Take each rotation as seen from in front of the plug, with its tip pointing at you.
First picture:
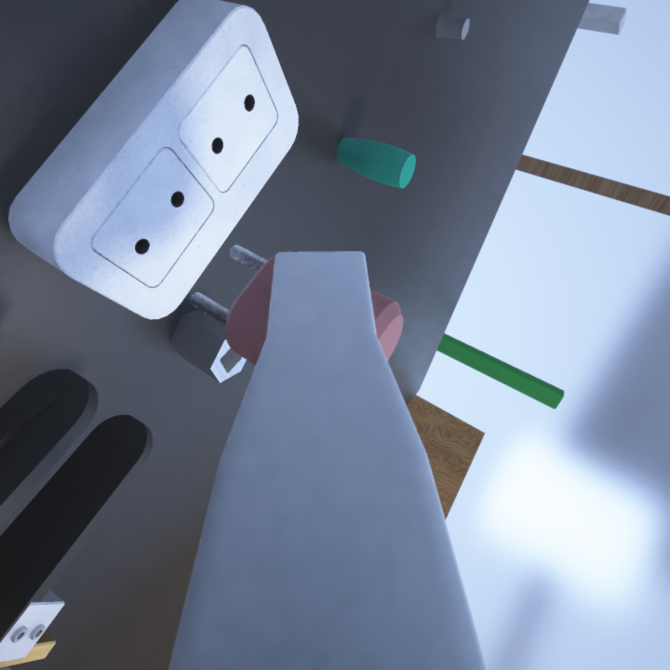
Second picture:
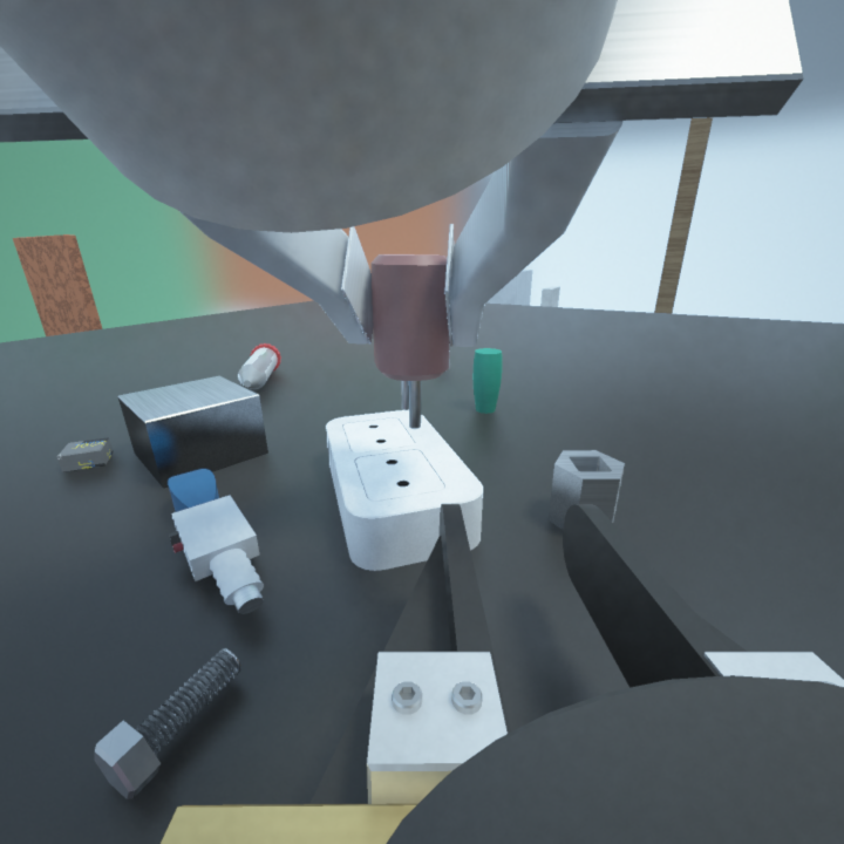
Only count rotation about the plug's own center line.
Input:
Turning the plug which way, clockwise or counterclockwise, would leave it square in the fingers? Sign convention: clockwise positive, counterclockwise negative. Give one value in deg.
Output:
-18
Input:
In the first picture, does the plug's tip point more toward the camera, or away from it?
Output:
away
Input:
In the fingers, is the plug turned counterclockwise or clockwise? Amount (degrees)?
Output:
clockwise, 18°
